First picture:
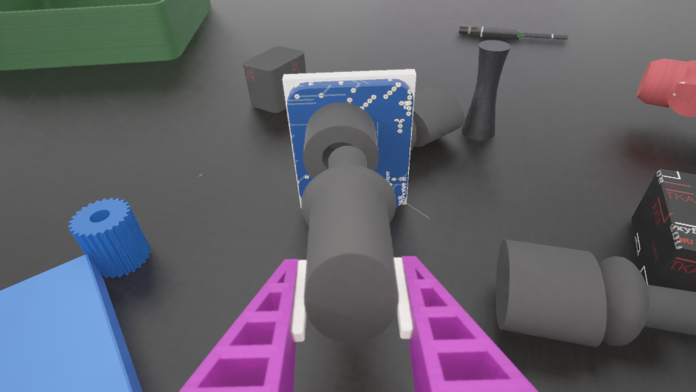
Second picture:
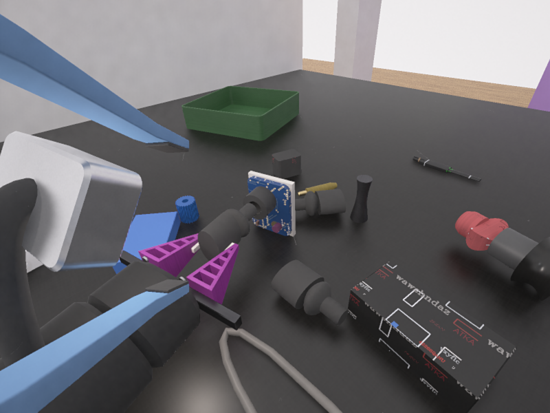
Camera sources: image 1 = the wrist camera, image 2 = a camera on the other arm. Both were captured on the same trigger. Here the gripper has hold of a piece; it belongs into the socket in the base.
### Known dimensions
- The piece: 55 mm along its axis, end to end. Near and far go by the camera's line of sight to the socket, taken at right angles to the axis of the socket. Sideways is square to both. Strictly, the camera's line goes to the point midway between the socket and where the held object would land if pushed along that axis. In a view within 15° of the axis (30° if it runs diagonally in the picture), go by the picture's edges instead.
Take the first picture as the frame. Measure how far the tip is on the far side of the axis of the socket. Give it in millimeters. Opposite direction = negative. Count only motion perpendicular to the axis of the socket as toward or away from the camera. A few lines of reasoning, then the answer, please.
The first picture: tip at (347, 161), socket at (341, 159)
The second picture: tip at (251, 208), socket at (254, 207)
Let g be the gap along the axis, d the offset away from the first picture's camera, and s the offset to the right in the first picture
s ≈ 2.1 mm
In the first picture it looks 0.7 mm out along the axis: 0.57 g + 0.82 d - 0.01 s = 0.7
In the second picture it looks -1.1 mm across the axis (down is positive): 0.64 d + 0.77 s = -1.1
Solving: g = 7.4 mm, d = -4.2 mm
So: -4.2
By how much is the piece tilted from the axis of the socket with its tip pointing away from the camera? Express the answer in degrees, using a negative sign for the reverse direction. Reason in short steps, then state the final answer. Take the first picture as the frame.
If it were straight, the piece would be seen about 35° from end-on
It's seen about 35° from end-on
Its tail end leans 35 - 35 = 0°
So: 0
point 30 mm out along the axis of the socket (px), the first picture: (341, 217)
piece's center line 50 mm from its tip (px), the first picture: (350, 284)
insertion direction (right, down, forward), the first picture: [-0.02, -0.64, 0.77]
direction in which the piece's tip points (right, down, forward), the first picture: [-0.02, -0.64, 0.77]
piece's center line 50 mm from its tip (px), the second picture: (213, 243)
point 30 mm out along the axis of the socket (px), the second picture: (234, 226)
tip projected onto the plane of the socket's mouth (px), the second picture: (256, 204)
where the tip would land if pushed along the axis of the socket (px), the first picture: (346, 148)
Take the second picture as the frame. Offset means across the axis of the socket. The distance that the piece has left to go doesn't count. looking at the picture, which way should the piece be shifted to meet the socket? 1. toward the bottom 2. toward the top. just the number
1
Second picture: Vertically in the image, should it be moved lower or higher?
Lower
